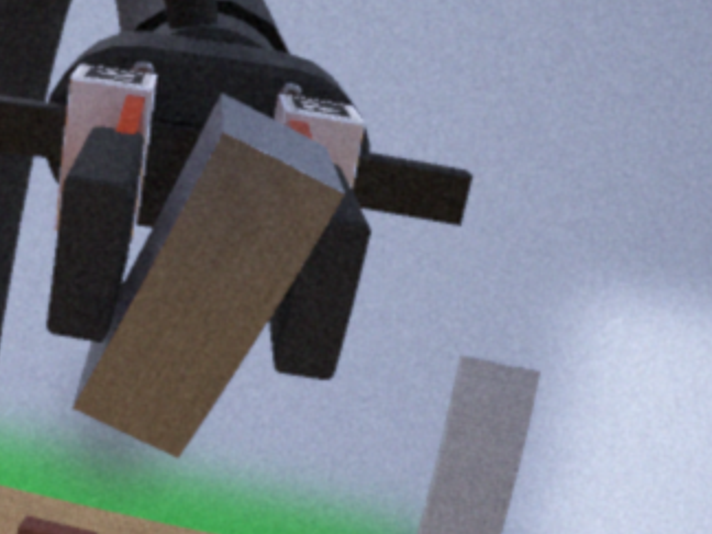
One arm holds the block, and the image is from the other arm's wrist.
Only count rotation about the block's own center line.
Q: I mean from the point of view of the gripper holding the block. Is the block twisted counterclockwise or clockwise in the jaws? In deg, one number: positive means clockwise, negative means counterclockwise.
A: -18
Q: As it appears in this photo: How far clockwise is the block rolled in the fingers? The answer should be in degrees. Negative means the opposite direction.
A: 18
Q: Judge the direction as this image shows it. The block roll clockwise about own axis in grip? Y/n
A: Yes
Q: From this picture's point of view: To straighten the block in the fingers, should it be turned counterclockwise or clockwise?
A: Counterclockwise
